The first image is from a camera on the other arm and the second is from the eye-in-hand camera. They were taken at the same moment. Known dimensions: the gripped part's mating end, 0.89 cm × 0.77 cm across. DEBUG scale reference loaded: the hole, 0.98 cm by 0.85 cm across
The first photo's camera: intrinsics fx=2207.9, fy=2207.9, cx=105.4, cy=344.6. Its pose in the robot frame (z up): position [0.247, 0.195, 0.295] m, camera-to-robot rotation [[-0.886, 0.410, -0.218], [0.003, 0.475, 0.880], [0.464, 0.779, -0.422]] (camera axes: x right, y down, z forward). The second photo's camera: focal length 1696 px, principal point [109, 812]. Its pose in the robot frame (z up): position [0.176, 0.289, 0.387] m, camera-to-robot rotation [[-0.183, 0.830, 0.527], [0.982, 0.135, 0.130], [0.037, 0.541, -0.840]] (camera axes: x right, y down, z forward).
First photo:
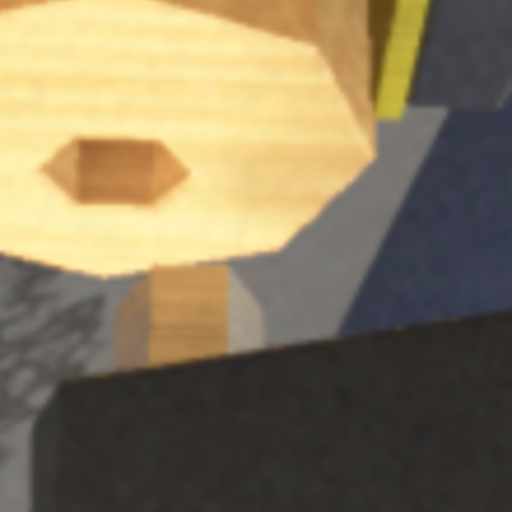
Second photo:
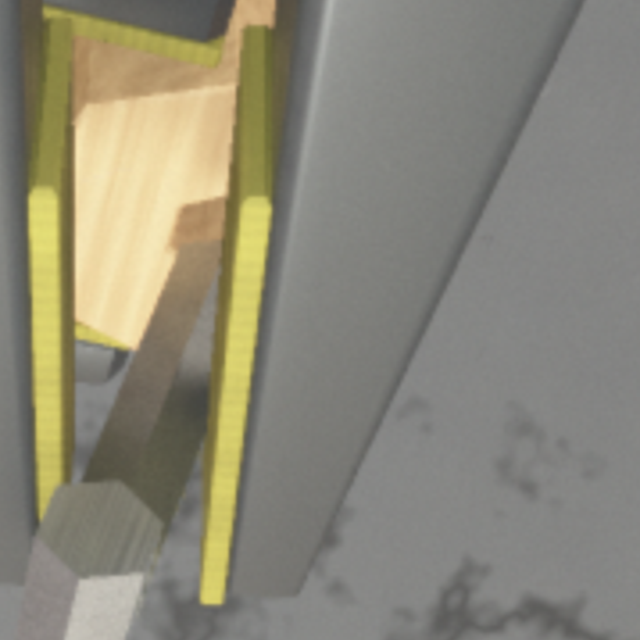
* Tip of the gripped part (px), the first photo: [189, 303]
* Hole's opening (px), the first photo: [115, 177]
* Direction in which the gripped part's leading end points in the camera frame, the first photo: [0.04, -0.74, 0.68]
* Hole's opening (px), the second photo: [221, 237]
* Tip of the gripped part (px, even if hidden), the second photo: [219, 273]
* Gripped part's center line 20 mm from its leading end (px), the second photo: [153, 440]
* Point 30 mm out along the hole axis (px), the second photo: [221, 499]
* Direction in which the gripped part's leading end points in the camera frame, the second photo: [0.30, -0.82, 0.48]
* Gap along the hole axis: 9.5 mm
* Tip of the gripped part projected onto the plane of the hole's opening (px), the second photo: [219, 194]
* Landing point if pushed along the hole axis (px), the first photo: [192, 168]
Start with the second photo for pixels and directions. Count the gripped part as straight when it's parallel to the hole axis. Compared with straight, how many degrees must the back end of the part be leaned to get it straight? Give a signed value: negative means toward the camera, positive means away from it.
+3°
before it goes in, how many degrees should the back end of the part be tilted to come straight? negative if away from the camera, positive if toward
-3°
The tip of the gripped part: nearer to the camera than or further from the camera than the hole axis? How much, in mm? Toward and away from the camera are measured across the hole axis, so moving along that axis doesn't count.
5.0 mm nearer
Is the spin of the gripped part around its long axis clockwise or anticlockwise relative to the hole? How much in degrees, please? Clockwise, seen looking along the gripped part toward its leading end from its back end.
3° anticlockwise
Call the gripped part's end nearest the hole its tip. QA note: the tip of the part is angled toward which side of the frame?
Right
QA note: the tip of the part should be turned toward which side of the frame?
Left
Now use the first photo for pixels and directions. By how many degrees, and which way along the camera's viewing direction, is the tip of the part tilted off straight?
16° away from the camera
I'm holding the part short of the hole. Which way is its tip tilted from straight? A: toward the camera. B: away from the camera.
B
